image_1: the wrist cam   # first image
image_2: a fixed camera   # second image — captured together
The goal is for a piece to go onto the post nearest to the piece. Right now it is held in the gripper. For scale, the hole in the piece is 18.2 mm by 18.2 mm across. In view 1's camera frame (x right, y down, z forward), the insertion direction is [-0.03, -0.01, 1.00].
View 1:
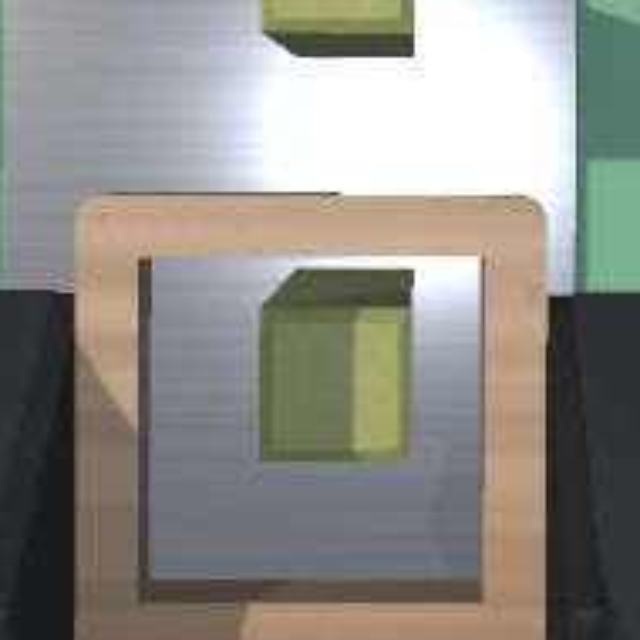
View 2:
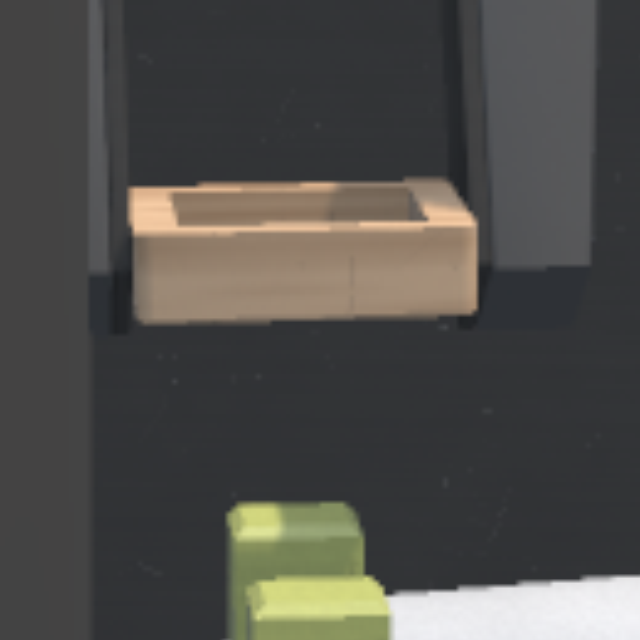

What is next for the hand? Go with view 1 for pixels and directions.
It's lined up and straight, so push it straight on.
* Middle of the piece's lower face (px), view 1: (315, 415)
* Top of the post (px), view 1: (335, 386)
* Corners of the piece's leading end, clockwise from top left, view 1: (91, 191), (539, 193), (537, 637), (90, 639)
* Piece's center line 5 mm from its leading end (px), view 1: (312, 426)
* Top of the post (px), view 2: (294, 514)
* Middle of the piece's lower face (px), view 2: (299, 293)
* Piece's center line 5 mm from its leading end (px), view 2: (297, 227)
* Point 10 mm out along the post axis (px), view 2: (292, 384)
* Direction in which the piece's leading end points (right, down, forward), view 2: [0.00, 0.98, 0.22]
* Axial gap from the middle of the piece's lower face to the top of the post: 16.9 mm
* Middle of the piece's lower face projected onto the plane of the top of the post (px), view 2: (302, 514)
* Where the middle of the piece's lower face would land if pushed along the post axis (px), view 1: (326, 384)
